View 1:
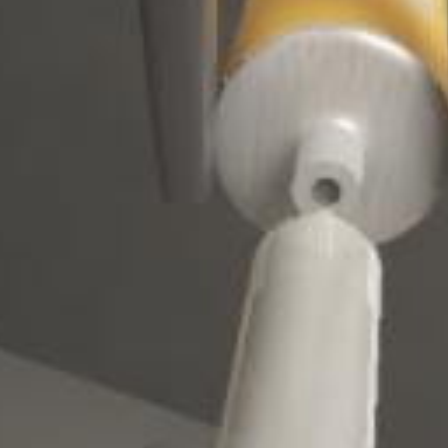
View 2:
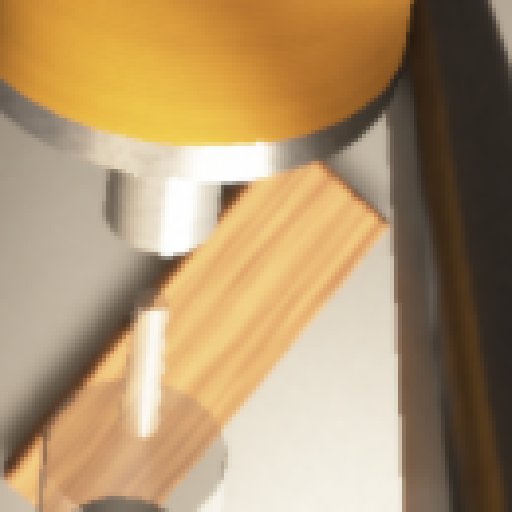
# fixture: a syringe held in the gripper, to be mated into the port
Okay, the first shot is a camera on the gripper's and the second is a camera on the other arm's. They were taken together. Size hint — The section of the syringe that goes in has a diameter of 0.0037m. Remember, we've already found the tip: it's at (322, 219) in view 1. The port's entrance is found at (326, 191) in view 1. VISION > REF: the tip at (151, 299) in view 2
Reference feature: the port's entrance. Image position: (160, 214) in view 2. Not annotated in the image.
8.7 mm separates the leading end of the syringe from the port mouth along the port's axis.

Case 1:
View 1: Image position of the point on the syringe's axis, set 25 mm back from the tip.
(312, 308)

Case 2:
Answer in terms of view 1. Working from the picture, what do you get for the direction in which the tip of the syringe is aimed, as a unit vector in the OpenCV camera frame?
[0.06, -0.31, 0.95]

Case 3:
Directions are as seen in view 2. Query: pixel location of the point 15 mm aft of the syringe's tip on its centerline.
(136, 442)

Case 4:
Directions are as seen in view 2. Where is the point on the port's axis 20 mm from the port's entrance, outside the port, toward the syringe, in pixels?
(139, 407)

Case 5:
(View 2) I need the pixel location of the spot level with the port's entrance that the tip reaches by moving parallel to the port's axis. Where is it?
(160, 214)

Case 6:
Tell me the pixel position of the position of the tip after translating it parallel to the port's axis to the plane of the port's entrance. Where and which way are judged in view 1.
(326, 191)

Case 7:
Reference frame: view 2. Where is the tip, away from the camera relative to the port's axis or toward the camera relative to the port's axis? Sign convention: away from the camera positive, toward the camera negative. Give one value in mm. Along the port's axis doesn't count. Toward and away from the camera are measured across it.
0

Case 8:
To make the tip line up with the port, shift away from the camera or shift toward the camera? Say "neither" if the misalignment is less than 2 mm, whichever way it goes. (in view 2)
neither

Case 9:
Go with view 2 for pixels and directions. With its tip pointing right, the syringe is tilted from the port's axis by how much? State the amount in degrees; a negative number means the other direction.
0
